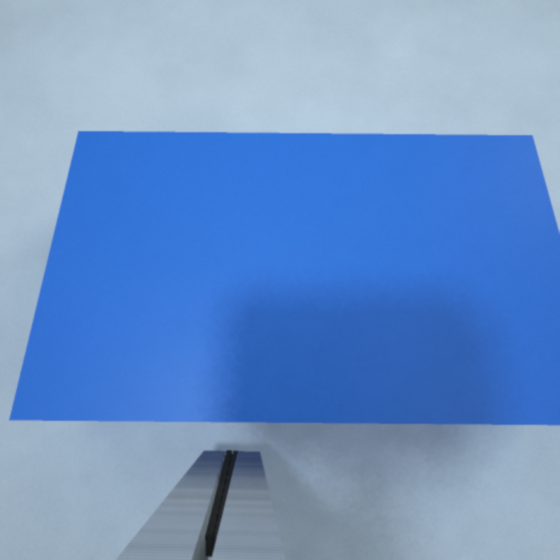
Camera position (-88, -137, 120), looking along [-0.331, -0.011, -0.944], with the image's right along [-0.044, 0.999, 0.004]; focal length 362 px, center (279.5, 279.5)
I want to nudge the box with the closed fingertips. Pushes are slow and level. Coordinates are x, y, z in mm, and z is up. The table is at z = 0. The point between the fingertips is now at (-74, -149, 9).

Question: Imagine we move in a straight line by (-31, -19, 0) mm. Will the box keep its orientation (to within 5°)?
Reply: No

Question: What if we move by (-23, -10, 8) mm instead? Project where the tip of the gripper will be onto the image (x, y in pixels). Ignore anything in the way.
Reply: (201, 367)

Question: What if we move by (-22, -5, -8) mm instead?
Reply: (227, 377)

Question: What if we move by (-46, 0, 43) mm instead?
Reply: (226, 241)
